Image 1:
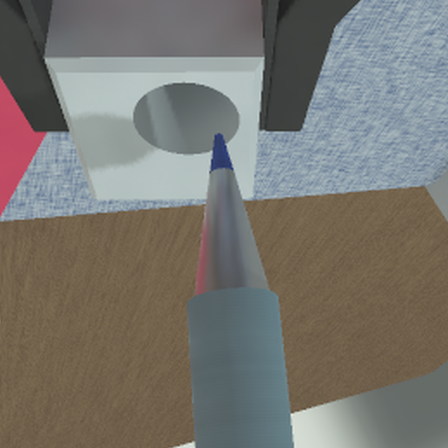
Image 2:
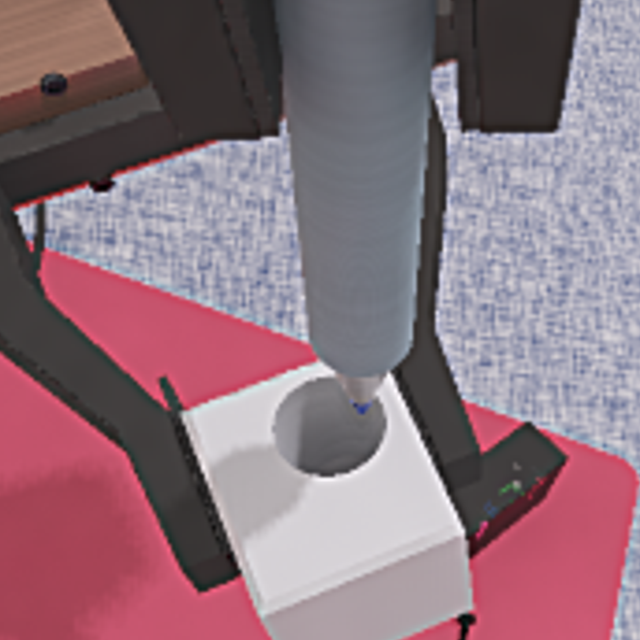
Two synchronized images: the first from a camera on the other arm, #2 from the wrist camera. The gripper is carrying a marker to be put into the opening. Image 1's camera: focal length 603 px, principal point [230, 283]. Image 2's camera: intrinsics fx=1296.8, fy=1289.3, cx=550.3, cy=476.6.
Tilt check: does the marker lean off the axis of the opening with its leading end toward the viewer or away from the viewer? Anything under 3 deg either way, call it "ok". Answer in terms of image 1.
Toward
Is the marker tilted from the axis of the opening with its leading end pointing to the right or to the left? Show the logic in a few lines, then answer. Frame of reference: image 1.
Leading end at [218, 135]
50 mm back along its center line: [242, 420]
If it were straight, that would be at [221, 413]
The difference has a component of 23.1 px to the right
At about 6.71 px/mm, that's 23.1 / 6.71 = 3.4 mm
Its rear end leans asin(3.4 / 50) = 4° that way, so its leading end points to the left
Answer: Left
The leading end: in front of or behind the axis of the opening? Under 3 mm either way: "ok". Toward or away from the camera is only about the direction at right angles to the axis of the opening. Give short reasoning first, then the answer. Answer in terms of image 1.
Image 1: leading end at [218, 135], opening at [186, 121]
Image 2: leading end at [361, 410], opening at [329, 425]
Let g be the gap along the axis, d the offset away from image 1's camera, and s the offset to the right in image 1
s ≈ 5.8 mm
In image 1 it looks 2.3 mm out along the axis: 0.76 g + 0.65 d - 0.02 s = 2.3
In image 2 it looks 1.0 mm out along the axis: 0.47 g - 0.88 d + 0.06 s = 1.0
Solving: g = 2.6 mm, d = 0.7 mm
Answer: ok
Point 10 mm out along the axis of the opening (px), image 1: [185, 167]
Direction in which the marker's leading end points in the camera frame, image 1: [-0.08, -0.95, 0.30]
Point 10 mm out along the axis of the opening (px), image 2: [320, 397]
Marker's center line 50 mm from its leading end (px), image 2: [359, 267]
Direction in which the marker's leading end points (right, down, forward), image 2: [-0.13, 0.32, 0.94]
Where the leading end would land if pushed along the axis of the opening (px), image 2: [363, 417]
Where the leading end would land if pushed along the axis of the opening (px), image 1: [218, 124]
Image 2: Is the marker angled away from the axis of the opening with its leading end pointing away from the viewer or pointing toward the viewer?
Away
